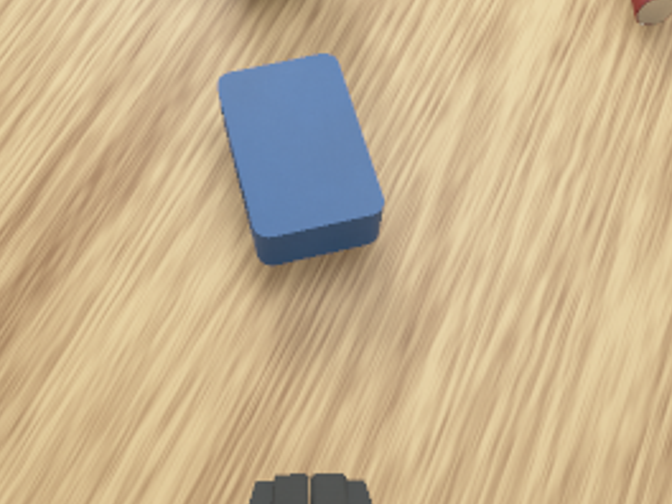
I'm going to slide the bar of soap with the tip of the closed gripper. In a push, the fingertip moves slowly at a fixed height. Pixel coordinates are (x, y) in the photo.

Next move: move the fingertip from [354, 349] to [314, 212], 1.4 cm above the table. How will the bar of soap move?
It slides along with almost no turn.

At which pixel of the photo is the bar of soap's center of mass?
[298, 158]

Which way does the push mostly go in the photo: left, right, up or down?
up
